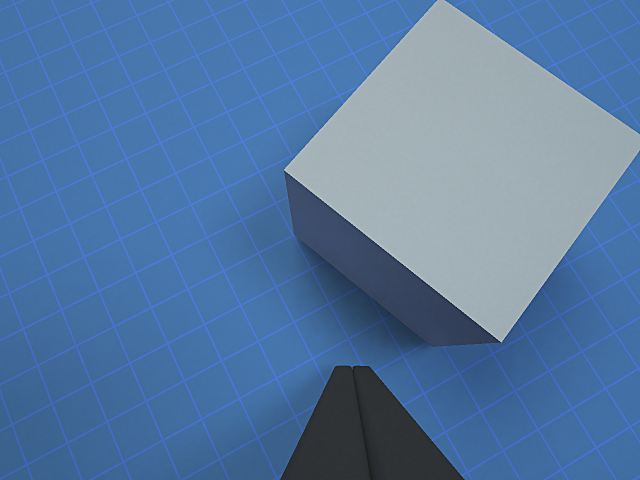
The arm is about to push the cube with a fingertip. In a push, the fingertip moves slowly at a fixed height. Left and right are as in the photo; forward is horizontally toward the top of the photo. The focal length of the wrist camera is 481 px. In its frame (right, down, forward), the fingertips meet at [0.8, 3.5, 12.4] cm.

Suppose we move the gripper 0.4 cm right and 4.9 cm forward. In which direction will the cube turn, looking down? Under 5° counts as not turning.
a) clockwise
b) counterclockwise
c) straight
a

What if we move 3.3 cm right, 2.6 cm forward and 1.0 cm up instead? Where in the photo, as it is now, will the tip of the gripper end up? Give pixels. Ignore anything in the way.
[485, 271]

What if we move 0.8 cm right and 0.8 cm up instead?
[386, 377]
